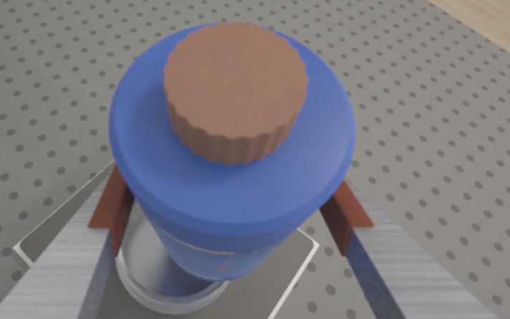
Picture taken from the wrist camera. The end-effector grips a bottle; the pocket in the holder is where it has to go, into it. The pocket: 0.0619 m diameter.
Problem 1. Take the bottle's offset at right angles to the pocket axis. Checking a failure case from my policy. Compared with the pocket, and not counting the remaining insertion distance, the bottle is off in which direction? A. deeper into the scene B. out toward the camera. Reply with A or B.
A
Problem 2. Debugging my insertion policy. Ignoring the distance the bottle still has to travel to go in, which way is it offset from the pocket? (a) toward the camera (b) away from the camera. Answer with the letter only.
b
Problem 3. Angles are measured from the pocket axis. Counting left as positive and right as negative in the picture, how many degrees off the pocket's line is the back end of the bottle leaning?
4°
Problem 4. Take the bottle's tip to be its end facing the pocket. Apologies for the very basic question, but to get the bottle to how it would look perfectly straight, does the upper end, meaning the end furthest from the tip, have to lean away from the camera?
Yes
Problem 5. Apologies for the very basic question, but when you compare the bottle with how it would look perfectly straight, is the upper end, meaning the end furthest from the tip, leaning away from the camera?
No
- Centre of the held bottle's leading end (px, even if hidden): (216,222)
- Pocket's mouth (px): (177,235)
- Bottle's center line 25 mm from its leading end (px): (218,209)
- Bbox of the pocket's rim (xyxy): [120, 183, 233, 296]
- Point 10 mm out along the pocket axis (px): (177,229)
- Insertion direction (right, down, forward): [-0.07, 0.53, 0.84]
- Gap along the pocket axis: 17.2 mm
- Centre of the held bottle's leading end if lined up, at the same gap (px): (178,225)
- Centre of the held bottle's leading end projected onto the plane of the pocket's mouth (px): (213,232)
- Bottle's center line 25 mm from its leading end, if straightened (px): (222,204)
